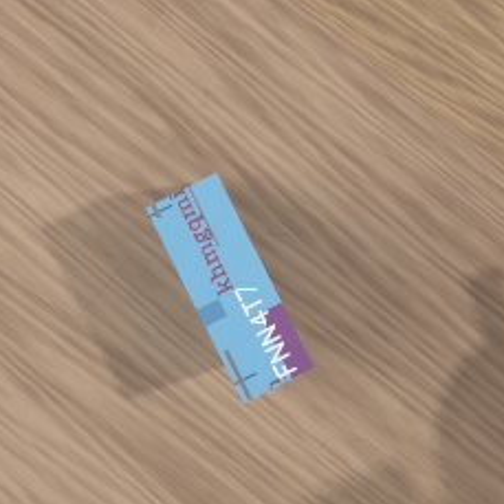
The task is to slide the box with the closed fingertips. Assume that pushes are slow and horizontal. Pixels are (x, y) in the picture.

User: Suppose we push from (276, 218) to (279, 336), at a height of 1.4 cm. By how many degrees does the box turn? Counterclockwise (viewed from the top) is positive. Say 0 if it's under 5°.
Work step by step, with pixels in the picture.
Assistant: In the picture, it goes mostly down.
The center of mass is at (225, 278). Projected to the push's height, it's at (223, 273).
The push's line passes right of the center of mass.
Pushing down, right of the center of mass, turns it clockwise.
Answer: -10
